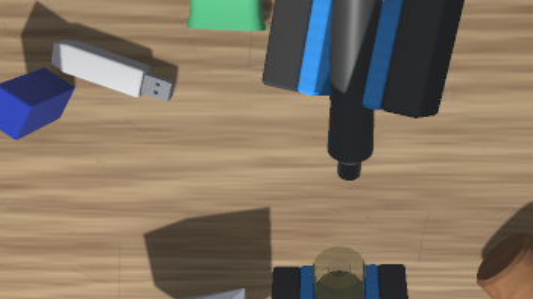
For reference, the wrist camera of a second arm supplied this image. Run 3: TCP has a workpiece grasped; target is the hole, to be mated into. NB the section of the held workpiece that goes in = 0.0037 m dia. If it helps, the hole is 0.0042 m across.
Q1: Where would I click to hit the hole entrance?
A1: (338, 267)
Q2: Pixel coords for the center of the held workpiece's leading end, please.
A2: (349, 173)
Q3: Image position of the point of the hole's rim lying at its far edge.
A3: (338, 257)
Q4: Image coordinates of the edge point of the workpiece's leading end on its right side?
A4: (360, 173)
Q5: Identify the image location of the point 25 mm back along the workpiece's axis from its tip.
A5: (356, 23)
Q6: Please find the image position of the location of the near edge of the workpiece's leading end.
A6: (349, 181)
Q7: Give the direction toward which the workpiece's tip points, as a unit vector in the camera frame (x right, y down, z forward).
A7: [-0.02, 0.66, 0.75]
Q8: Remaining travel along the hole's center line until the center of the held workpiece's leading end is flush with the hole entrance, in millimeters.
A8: 25.1 mm
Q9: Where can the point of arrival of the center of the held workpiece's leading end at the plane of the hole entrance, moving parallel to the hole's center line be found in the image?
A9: (349, 268)
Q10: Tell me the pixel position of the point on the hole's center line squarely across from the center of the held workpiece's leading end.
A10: (337, 172)
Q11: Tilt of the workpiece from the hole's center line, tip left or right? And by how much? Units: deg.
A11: Left, 2°
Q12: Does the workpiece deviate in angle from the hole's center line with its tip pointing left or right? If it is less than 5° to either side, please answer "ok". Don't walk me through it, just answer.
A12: ok
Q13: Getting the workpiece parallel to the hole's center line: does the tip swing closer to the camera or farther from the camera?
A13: Farther
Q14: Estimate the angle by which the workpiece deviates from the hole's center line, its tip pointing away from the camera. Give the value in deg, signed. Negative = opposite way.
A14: -8
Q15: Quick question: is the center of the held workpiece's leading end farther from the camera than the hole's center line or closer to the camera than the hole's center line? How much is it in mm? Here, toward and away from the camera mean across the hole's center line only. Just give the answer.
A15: Closer, 0.3 mm
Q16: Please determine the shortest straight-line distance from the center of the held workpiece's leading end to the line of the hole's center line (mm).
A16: 1.9 mm
